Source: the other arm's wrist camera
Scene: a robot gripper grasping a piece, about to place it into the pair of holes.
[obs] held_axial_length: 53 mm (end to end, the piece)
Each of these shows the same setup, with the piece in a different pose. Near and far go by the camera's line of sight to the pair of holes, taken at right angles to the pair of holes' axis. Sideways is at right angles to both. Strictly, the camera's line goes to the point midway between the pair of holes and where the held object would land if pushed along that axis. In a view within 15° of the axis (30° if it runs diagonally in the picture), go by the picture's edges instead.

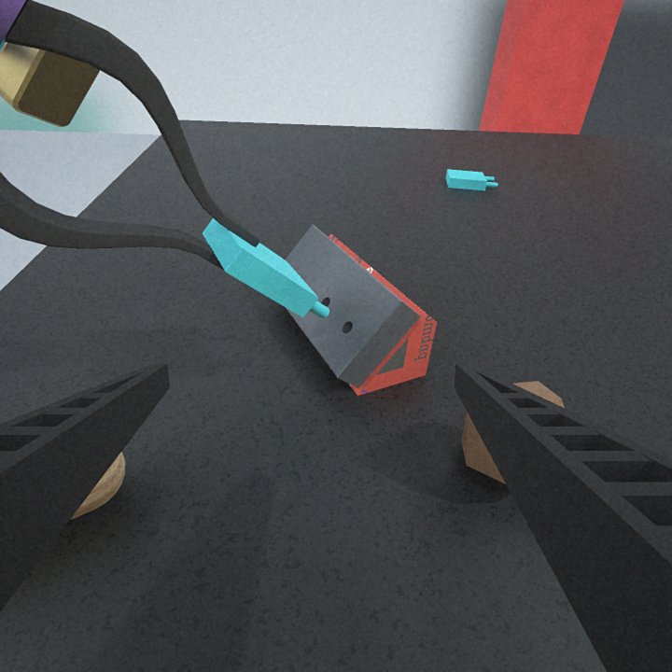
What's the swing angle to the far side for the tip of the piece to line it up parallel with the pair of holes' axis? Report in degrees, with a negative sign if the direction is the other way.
0

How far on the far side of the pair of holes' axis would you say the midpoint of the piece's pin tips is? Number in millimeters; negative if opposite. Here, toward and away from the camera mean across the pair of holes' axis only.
0

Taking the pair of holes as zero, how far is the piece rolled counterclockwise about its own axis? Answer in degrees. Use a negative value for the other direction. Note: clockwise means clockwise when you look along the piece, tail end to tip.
0

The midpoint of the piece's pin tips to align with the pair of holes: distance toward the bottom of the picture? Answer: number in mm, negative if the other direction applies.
0
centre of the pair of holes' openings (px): (335, 314)
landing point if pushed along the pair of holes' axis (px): (335, 314)
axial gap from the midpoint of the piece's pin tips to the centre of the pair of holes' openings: 15 mm

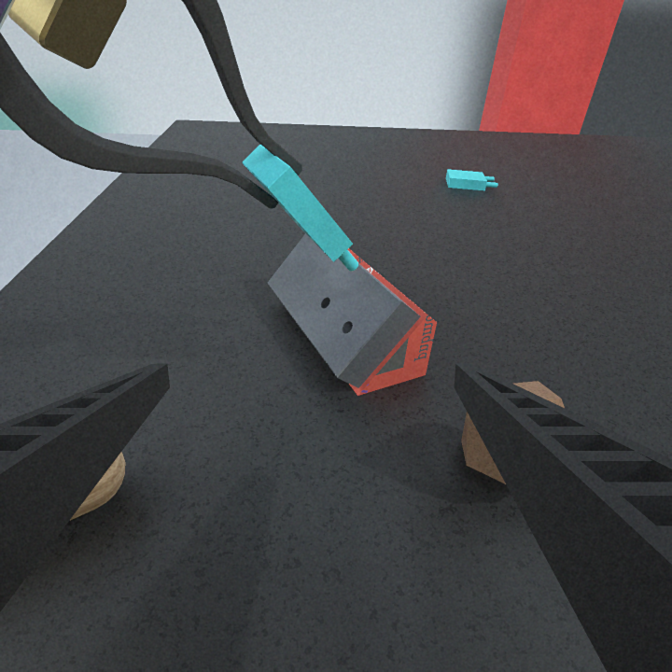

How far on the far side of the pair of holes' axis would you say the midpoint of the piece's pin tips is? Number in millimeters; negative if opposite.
-2

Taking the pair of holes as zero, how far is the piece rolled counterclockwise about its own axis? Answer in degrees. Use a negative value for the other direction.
-1

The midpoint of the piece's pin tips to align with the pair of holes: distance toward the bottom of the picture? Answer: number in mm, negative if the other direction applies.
24
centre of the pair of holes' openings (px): (335, 314)
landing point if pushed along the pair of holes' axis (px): (367, 275)
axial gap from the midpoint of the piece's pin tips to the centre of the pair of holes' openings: 19 mm

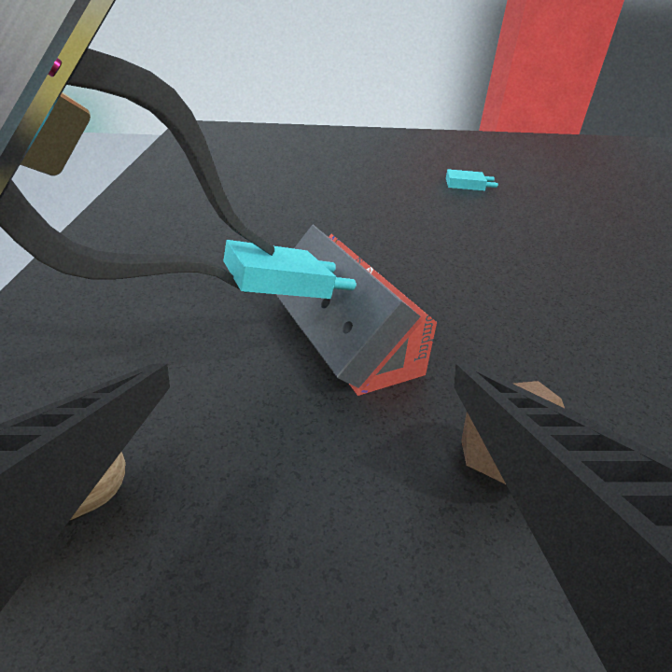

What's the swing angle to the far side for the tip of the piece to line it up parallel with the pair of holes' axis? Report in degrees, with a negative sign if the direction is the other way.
9

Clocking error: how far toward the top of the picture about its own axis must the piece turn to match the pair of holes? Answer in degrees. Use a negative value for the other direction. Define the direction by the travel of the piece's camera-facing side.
-4

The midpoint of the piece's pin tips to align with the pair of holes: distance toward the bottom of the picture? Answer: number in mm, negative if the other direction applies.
17
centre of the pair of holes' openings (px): (335, 314)
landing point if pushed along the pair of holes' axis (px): (349, 280)
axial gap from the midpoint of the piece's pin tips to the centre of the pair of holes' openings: 5 mm

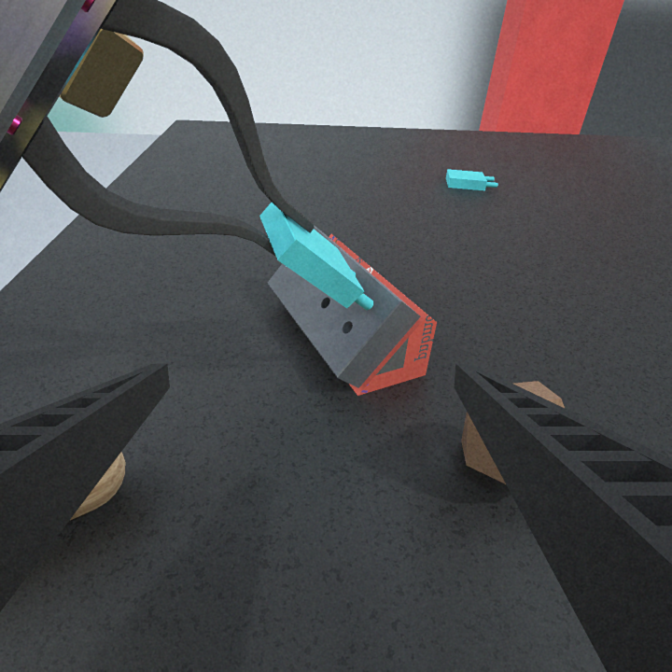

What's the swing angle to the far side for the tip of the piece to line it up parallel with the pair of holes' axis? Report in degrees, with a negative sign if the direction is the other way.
3

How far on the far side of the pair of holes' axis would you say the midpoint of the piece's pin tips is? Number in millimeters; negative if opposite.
-6

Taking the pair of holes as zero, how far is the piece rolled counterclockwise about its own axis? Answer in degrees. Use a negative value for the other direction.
-9

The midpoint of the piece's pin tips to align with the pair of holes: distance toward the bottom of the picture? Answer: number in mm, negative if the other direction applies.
16
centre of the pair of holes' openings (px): (335, 314)
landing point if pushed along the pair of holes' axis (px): (361, 291)
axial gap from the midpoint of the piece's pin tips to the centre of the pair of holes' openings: 1 mm

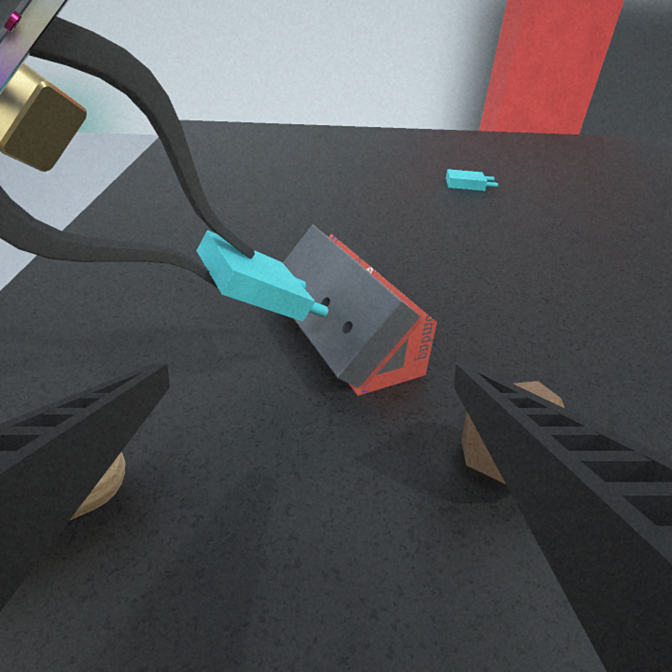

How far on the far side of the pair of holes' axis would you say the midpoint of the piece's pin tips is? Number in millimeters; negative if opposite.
6

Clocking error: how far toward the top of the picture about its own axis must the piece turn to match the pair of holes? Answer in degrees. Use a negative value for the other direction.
1

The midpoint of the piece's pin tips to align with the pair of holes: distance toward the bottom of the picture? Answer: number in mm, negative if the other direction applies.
1
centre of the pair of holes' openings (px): (335, 314)
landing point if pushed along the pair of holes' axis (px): (329, 309)
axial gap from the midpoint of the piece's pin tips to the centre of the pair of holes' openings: 12 mm

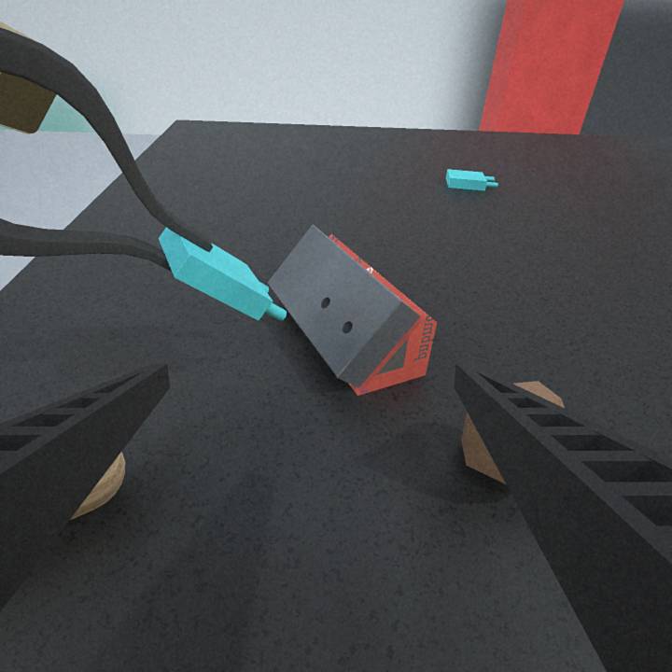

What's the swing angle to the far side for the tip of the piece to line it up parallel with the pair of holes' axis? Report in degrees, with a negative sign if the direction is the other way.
0

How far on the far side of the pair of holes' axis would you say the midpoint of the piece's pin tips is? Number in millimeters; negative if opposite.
13

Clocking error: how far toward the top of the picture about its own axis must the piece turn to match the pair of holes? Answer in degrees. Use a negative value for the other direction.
0

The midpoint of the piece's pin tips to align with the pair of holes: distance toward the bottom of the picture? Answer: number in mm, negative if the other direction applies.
-11
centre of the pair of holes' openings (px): (335, 314)
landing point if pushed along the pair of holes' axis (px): (309, 324)
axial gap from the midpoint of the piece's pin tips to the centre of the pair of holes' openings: 24 mm

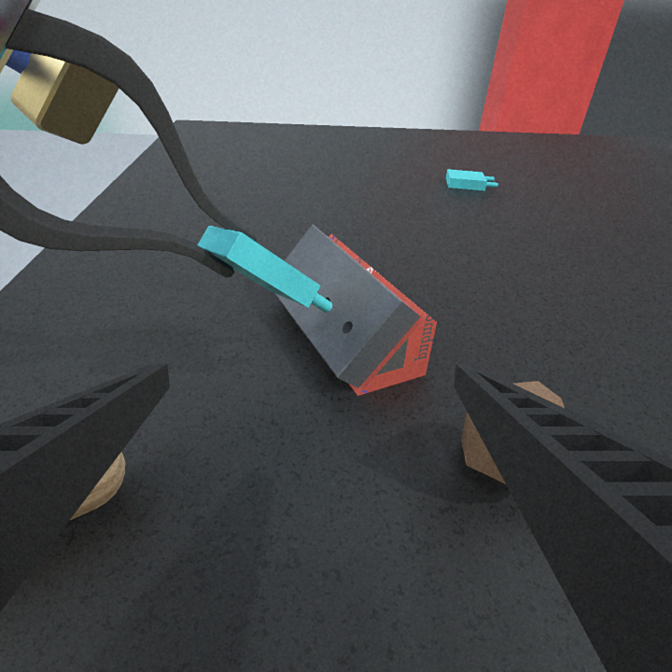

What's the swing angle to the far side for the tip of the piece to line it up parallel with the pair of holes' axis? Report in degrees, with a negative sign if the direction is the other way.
5

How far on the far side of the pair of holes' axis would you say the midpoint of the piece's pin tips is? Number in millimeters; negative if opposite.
0

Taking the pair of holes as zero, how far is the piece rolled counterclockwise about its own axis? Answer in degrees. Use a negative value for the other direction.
16

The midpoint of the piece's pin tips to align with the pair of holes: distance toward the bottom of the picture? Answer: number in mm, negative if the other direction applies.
0
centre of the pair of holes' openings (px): (335, 314)
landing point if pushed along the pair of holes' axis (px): (335, 315)
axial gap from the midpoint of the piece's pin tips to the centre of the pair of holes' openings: 15 mm

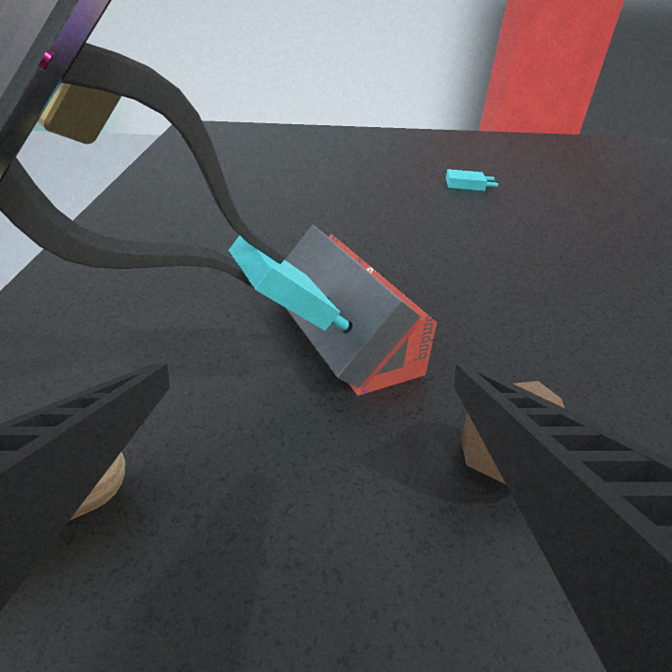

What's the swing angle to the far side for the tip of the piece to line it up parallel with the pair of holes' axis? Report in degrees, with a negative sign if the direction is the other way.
0

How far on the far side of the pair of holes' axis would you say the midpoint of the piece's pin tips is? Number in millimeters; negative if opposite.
0

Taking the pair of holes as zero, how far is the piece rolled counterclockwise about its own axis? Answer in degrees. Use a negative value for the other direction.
0

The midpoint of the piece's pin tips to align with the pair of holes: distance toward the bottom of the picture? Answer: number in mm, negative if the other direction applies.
0
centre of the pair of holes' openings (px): (335, 314)
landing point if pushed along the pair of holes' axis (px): (335, 314)
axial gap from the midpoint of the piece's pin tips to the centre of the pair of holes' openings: 2 mm
